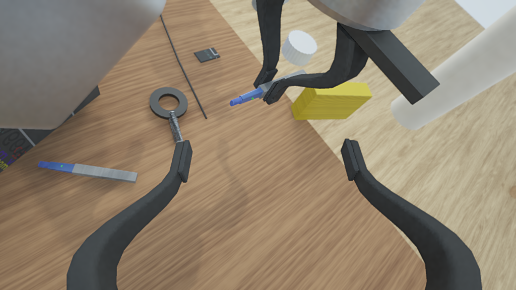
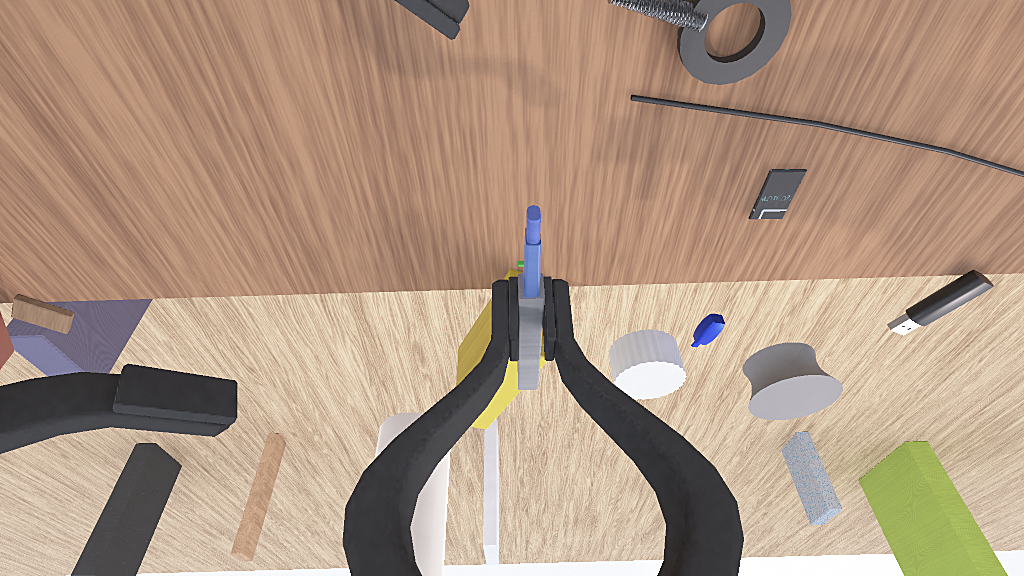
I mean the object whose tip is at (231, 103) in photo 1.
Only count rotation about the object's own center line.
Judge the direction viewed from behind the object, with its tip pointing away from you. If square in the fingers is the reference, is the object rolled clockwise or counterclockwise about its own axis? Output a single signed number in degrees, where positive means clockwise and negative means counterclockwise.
+0.5
